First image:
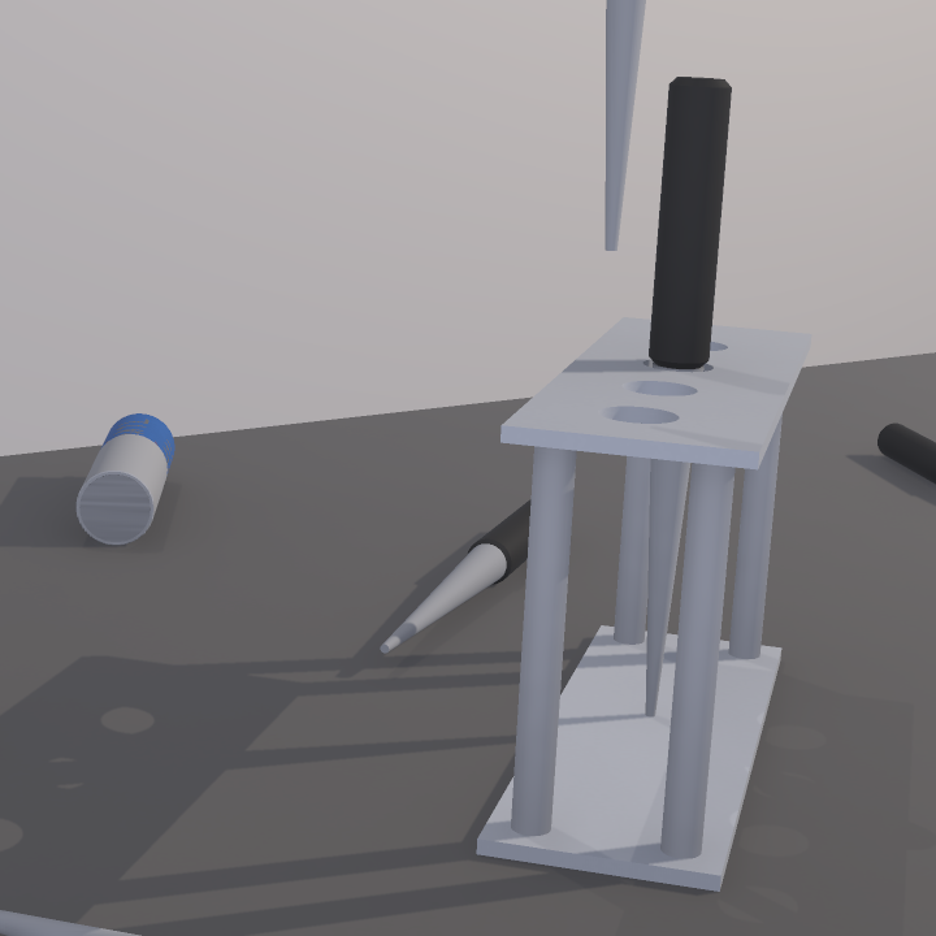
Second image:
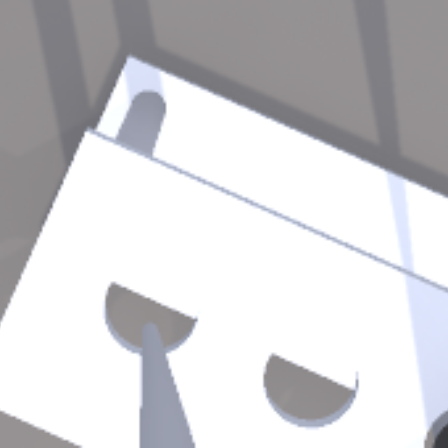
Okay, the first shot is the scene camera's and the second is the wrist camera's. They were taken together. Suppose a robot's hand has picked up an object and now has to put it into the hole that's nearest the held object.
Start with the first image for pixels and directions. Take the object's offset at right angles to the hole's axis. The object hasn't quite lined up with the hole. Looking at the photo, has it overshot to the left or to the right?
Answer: It has overshot to the left.
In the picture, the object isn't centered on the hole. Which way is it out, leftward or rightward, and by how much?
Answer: Leftward, 5 mm
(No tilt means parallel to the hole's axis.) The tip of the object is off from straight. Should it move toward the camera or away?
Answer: away
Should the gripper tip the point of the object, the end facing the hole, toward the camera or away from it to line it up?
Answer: Away from it
